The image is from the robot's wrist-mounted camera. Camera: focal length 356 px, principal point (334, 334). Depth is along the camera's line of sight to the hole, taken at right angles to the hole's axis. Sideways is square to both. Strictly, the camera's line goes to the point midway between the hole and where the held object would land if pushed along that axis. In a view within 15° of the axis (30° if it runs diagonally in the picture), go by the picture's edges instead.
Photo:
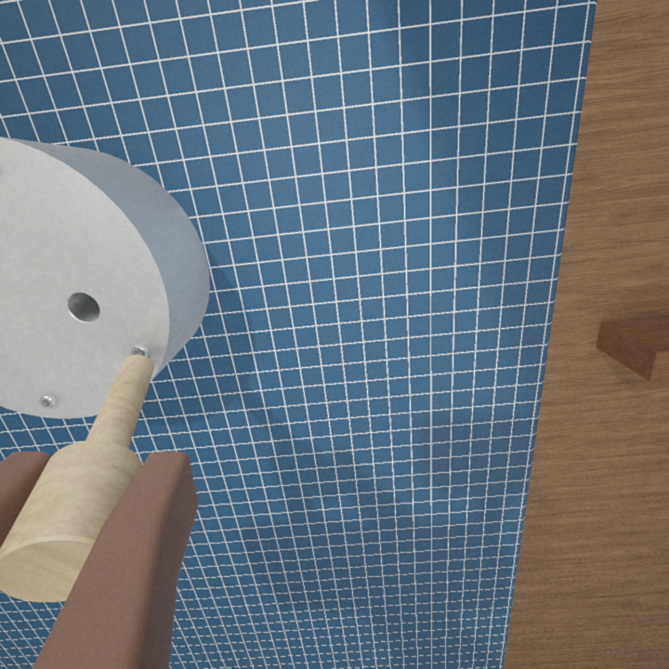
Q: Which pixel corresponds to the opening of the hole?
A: (83, 307)
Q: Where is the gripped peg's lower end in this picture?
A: (138, 367)
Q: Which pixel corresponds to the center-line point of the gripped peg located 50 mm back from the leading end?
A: (85, 501)
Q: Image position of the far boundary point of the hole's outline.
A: (72, 315)
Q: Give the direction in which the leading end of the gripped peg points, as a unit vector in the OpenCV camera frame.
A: [-0.25, -0.48, 0.84]
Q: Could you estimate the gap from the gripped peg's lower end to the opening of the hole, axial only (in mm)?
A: 5.4 mm
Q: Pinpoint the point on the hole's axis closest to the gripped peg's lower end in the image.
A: (72, 313)
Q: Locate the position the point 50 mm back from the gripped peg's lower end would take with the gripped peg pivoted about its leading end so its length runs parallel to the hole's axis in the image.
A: (8, 487)
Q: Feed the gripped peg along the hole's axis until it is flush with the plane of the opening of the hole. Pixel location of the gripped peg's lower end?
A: (146, 359)
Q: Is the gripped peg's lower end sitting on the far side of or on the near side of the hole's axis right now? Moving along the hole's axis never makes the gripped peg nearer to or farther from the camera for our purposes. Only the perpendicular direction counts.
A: Near side
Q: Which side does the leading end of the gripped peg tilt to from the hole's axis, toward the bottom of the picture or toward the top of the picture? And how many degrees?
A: Up, 13.1 degrees
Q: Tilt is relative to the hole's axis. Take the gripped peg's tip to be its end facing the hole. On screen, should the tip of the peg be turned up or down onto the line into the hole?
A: down
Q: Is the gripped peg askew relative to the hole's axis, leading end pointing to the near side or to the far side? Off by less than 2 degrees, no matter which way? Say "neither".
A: Far side
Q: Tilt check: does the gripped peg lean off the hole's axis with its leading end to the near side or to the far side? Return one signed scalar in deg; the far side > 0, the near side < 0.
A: 8.7
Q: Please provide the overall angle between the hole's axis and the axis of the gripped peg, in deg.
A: 15.7 degrees
